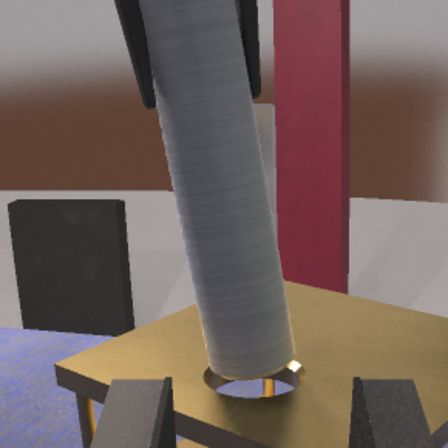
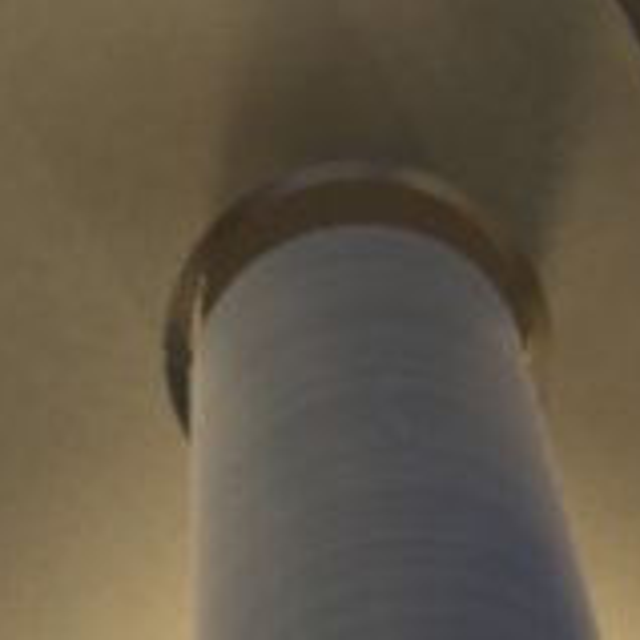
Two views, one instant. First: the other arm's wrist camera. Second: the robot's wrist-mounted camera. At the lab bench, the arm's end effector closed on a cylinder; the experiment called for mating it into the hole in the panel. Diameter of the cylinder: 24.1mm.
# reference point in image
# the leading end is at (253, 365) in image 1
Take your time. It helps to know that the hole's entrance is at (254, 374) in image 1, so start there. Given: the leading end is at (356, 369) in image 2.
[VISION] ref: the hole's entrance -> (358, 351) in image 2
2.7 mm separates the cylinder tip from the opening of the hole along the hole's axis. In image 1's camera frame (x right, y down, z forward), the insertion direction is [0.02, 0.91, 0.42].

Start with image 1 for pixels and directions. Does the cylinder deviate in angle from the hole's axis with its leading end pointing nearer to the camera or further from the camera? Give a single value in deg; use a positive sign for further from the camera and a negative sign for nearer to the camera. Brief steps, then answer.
If it were straight, the cylinder would be seen about 66° from end-on
It's seen about 68° from end-on
Its tail end leans 68 - 66 = 2° further from the camera, so its leading end points nearer to the camera
=> -2
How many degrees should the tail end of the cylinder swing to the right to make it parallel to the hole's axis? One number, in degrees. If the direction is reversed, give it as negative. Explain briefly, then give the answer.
Leading end at (253, 365)
50 mm back along its center line: (220, 189)
If it were straight, that would be at (248, 187)
The difference has a component of 28.4 px to the left
At about 3.88 px/mm, that's 28.4 / 3.88 = 7.3 mm
Its tail end leans asin(7.3 / 50) = 8° that way, so its leading end points to the right
=> 8
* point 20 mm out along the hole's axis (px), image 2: (340, 459)
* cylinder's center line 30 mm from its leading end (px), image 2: (385, 585)
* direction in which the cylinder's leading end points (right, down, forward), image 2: [-0.10, -0.18, 0.98]
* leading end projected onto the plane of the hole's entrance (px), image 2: (358, 356)
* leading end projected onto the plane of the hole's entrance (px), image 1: (254, 374)
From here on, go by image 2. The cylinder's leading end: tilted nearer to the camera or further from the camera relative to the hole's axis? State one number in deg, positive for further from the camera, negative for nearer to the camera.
-4
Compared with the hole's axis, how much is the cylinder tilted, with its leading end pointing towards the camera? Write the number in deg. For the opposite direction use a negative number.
4
